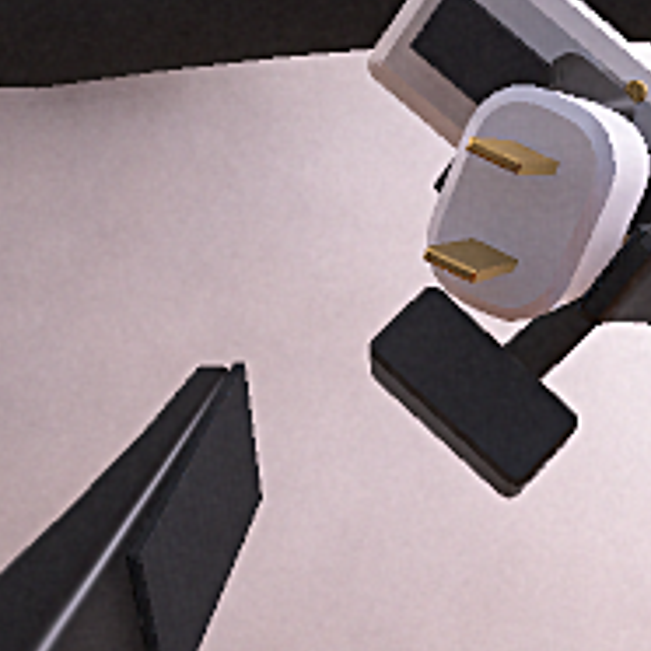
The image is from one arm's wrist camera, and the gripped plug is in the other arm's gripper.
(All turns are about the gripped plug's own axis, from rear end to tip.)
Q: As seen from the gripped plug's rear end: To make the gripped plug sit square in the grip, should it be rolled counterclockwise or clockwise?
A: Counterclockwise
